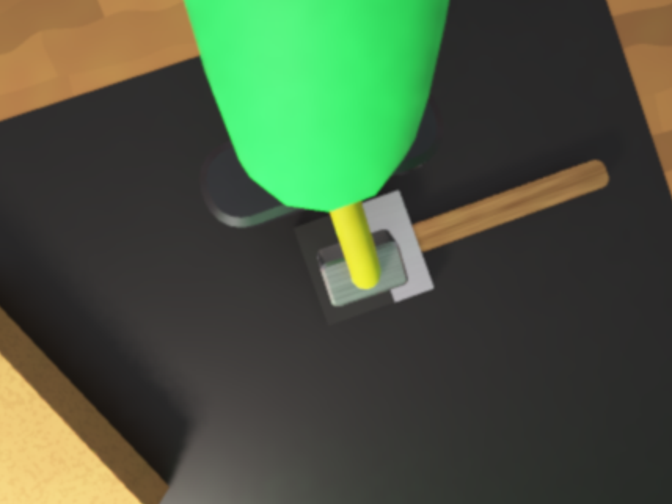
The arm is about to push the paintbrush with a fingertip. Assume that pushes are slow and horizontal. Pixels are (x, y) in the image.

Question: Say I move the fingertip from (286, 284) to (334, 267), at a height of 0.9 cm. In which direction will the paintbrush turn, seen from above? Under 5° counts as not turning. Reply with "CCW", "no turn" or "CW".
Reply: no turn
